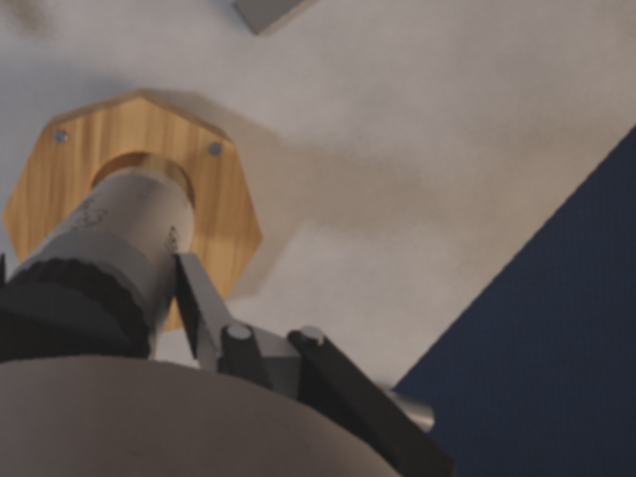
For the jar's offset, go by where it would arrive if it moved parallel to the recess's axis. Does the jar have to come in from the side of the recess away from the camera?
No
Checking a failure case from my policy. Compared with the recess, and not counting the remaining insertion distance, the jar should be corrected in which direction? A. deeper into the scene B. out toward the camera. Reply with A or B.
A
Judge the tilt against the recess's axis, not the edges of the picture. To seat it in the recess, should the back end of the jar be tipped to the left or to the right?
right
